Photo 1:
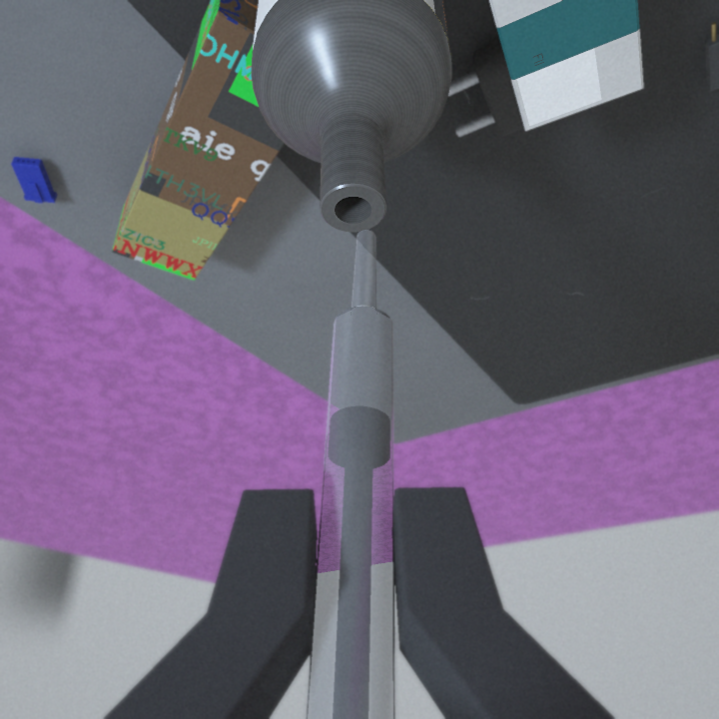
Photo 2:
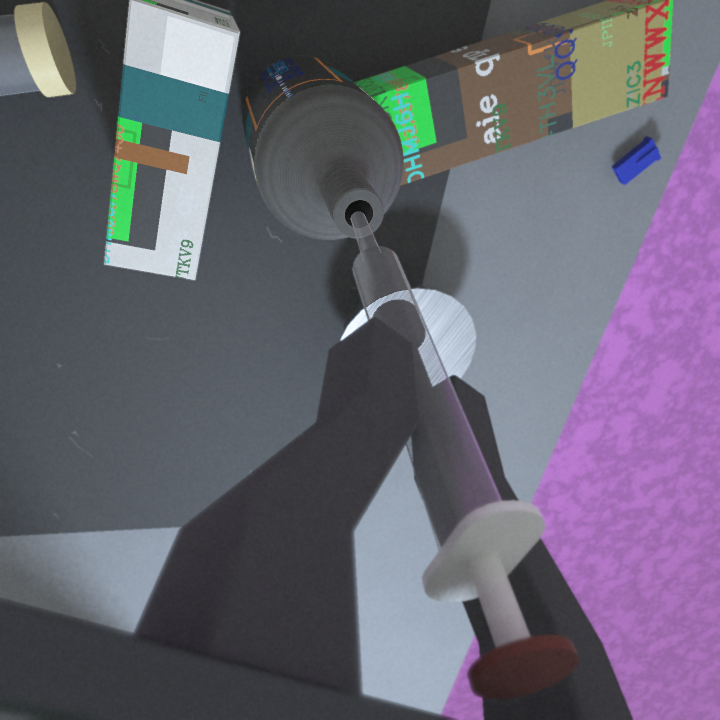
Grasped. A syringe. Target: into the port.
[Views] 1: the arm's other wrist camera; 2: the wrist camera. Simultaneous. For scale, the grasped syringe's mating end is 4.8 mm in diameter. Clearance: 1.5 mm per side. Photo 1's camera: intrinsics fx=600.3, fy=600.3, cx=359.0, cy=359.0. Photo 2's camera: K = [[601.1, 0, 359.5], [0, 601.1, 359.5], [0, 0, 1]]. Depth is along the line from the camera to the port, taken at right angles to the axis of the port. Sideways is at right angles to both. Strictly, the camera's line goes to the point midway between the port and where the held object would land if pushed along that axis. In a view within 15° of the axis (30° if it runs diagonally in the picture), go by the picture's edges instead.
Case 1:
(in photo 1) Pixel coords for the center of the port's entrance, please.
(353, 210)

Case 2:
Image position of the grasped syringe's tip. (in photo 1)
(366, 236)

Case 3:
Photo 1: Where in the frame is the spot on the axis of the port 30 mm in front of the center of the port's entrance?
(354, 328)

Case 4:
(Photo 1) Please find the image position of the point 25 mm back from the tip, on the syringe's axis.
(363, 331)

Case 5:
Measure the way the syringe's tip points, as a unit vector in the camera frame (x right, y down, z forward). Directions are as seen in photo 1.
[0.03, -0.80, 0.60]

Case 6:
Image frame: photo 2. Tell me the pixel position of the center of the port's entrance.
(359, 214)

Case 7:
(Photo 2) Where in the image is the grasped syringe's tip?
(358, 218)

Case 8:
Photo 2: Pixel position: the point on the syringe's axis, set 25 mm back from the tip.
(376, 269)

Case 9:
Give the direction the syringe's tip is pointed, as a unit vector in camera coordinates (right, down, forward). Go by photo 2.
[-0.17, -0.64, 0.75]

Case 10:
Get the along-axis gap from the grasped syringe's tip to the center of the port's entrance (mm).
7.5

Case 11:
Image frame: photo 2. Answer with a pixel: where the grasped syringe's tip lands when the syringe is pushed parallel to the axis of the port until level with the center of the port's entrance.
(352, 208)

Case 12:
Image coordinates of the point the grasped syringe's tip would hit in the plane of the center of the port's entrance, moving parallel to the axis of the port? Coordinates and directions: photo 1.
(365, 210)

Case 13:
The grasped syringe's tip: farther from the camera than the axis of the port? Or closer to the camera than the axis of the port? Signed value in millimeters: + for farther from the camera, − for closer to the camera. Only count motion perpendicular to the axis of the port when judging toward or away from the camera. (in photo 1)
0.1

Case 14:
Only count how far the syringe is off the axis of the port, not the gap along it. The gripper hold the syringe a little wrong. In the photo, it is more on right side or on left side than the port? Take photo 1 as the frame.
Right side

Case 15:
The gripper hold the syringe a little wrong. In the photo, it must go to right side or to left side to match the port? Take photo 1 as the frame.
Left side

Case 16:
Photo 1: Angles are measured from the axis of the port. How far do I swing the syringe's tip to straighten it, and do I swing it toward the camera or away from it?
6°, toward the camera

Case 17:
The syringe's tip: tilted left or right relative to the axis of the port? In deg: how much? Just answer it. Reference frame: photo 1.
2 degrees right

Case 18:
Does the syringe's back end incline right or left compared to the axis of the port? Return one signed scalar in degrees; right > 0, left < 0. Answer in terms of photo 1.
-2

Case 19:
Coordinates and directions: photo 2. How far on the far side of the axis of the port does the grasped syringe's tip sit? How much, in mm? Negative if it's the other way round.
-2.5

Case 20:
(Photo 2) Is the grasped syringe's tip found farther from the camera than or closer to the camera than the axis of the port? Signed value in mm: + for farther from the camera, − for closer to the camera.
-2.5
